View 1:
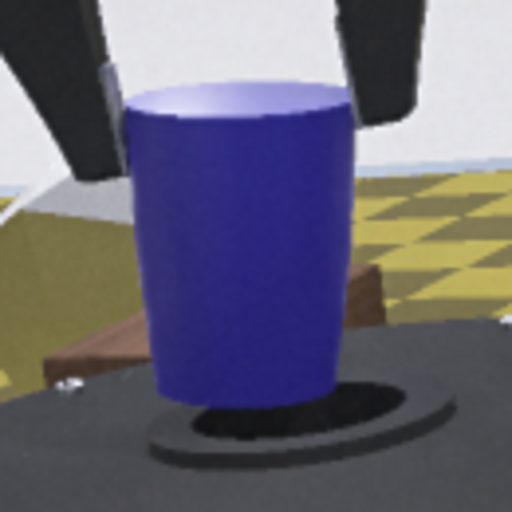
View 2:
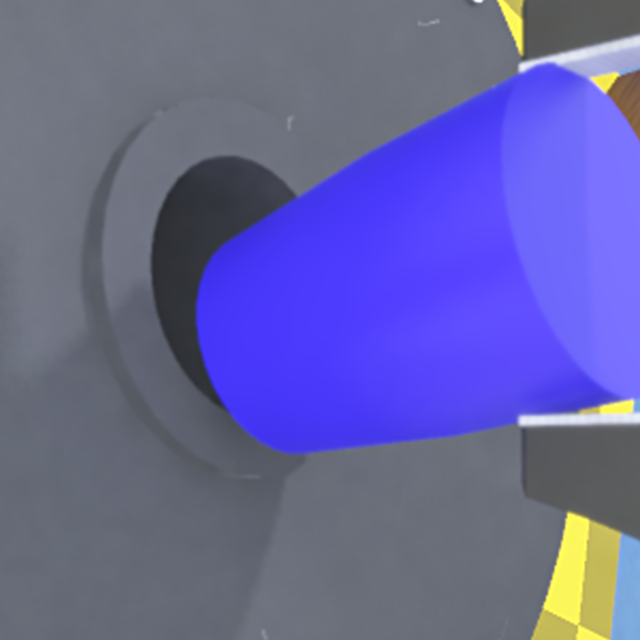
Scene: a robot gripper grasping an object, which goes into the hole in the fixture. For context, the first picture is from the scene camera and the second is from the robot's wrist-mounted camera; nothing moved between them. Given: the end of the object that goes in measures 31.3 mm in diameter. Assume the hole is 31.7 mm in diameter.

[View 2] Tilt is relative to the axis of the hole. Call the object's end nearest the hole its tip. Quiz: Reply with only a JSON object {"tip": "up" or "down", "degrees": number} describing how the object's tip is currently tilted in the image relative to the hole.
{"tip": "down", "degrees": 6.8}

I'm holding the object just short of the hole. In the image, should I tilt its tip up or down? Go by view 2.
Up

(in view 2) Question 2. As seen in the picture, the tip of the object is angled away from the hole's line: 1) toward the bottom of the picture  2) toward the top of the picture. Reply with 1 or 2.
1

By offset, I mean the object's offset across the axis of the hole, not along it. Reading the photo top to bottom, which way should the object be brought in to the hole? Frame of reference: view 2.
Toward the top

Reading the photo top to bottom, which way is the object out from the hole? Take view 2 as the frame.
Toward the bottom

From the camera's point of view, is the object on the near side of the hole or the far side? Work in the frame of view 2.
The near side.

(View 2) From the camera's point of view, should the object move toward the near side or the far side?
Toward the far side.
